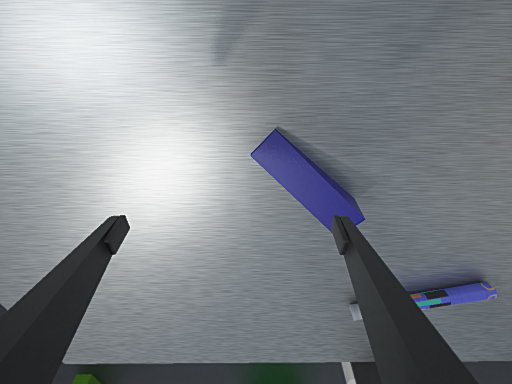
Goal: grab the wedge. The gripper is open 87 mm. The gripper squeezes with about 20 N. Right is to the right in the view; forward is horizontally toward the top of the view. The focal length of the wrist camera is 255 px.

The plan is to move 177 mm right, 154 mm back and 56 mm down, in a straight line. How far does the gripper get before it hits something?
All the way

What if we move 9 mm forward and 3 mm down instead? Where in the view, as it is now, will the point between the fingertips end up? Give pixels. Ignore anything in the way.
(229, 199)

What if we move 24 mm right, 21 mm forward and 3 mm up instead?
(291, 184)

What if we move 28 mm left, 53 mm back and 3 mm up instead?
(184, 299)

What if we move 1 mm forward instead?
(230, 218)
